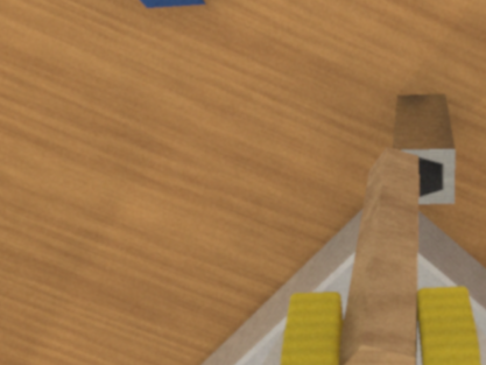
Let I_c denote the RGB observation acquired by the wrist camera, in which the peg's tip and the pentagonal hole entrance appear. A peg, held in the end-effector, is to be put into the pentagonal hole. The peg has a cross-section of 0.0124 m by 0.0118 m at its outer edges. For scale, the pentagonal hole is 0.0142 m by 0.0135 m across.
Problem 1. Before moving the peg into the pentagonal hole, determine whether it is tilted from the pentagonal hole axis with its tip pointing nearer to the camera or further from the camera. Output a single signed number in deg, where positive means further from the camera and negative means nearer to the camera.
-3.6
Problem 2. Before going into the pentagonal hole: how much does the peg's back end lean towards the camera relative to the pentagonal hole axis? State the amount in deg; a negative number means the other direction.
-3.6
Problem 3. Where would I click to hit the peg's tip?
[396, 170]
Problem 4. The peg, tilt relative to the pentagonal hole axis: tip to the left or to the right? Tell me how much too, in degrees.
0.7° right
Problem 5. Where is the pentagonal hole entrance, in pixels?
[423, 177]
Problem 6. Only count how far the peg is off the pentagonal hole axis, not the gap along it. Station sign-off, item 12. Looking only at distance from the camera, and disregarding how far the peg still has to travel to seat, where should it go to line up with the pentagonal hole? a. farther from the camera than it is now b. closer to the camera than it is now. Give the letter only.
a
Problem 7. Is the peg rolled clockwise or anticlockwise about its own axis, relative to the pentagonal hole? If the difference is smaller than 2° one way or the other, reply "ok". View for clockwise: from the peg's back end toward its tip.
ok
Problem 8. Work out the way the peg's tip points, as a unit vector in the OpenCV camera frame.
[0.06, -0.47, 0.88]
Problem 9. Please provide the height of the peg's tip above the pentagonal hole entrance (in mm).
39.5
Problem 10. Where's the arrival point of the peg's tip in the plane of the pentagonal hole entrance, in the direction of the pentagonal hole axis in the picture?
[399, 118]
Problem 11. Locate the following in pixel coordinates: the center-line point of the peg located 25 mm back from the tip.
[391, 225]
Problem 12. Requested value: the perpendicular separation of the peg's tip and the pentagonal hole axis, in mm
20.2
